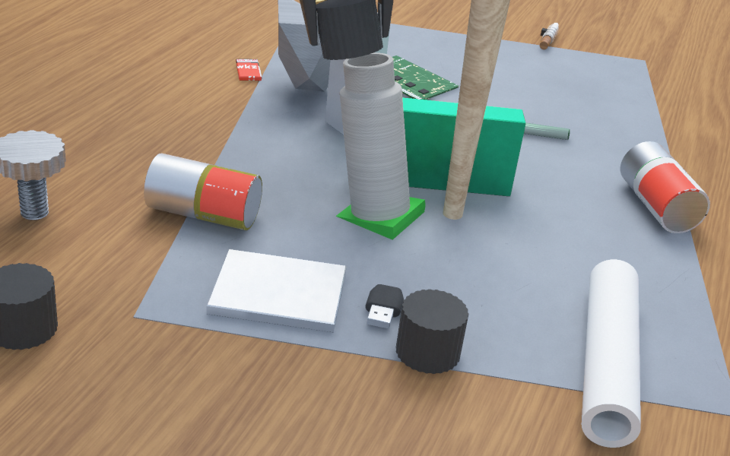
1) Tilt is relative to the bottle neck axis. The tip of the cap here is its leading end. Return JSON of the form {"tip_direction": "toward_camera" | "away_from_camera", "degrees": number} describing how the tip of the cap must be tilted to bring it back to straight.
{"tip_direction": "away_from_camera", "degrees": 5}
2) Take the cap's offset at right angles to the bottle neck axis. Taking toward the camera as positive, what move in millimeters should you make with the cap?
-25 mm
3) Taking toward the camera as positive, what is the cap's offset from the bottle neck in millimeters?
25 mm
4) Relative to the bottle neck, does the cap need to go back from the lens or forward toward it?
Back from the lens, 25 mm.
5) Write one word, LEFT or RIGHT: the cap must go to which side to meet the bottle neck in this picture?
RIGHT
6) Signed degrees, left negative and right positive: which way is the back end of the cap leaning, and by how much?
-5°
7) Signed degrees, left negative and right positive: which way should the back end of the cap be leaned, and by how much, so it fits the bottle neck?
+5°
